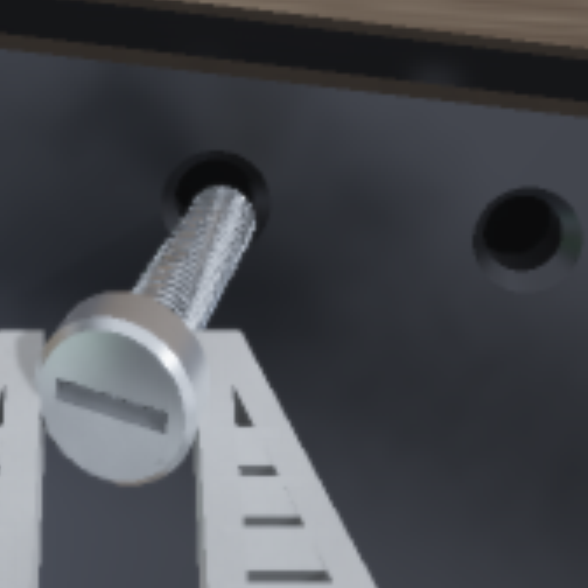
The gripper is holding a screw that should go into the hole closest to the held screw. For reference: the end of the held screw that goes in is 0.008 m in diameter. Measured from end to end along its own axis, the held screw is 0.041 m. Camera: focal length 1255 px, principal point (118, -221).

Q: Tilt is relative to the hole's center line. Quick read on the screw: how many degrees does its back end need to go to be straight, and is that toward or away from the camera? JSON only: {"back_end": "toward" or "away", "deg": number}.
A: {"back_end": "away", "deg": 5}

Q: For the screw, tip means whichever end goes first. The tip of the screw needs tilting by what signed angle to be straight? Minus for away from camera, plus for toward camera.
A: +5°

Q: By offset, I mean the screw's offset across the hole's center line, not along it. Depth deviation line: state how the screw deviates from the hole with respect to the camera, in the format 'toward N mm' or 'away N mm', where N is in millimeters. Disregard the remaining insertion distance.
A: away 1 mm

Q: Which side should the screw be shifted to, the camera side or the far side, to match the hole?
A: The camera side, 1 mm.

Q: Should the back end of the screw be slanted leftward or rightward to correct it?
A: It should be slanted rightward.

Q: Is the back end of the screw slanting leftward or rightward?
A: It slants leftward.
